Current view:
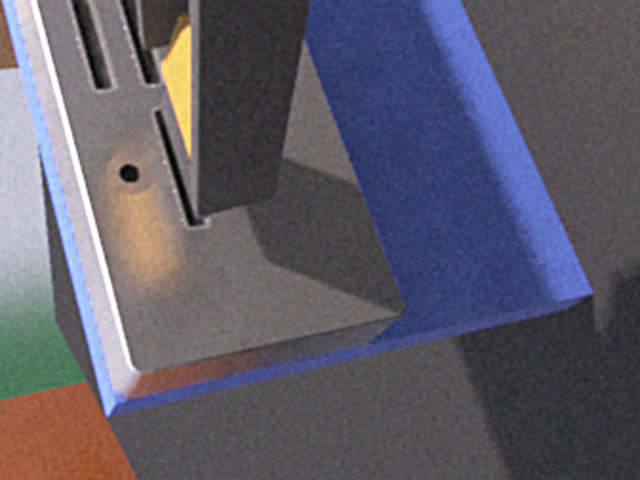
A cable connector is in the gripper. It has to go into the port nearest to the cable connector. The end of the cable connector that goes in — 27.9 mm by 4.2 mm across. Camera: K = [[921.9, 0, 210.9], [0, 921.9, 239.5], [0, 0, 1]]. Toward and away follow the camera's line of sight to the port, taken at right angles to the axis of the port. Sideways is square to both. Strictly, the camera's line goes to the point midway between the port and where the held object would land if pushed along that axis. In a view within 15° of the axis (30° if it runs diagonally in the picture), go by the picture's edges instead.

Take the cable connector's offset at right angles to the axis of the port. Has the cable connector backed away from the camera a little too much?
No

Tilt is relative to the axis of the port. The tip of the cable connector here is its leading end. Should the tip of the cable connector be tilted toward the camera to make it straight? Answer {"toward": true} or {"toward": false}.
{"toward": false}

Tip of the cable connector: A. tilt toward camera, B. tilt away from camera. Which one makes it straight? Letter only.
B

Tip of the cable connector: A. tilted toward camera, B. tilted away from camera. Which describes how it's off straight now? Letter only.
A
